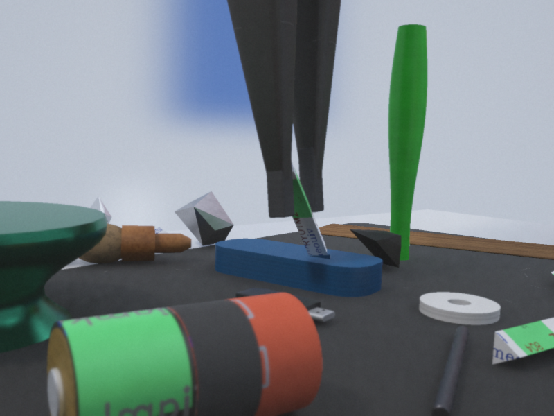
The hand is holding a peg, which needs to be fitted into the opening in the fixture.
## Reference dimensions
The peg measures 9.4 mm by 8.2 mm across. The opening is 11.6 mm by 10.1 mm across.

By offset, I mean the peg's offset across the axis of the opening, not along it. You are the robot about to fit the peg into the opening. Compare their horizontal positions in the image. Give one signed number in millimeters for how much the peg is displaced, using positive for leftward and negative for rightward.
+1.1 mm
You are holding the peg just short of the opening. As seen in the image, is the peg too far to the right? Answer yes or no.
No
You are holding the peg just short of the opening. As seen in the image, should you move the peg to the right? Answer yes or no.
Yes
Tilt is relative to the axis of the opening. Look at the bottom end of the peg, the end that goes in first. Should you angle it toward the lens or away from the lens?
toward
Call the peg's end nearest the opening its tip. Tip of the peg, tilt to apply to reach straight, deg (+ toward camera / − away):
28.1°
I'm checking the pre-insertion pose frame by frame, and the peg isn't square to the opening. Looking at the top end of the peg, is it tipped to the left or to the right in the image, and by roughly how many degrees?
To the left, about 20.1°
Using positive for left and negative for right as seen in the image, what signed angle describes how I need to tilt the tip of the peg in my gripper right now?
20.1°
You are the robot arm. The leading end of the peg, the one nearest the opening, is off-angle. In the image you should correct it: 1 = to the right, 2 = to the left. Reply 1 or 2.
2
